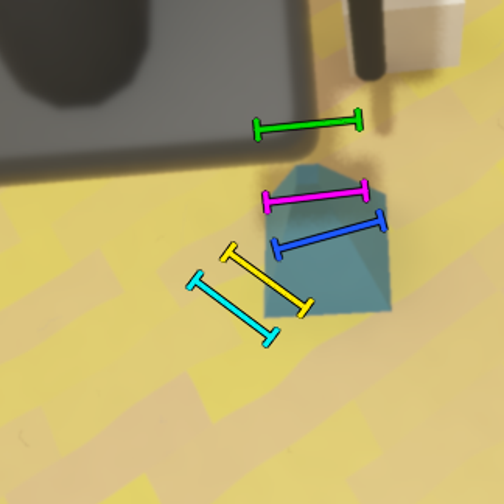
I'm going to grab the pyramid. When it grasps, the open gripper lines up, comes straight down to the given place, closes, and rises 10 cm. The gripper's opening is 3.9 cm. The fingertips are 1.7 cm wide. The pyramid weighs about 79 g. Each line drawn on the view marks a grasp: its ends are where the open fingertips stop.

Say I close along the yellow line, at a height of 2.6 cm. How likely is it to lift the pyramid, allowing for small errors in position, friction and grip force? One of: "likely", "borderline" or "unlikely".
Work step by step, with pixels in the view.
Open fingertips: (228, 252) and (305, 308)
Way in: clear.
The fingers overlap it by 1.7 cm from their tips.
They meet a corner or a slope.
That's too steep for friction to hold.
Answer: unlikely
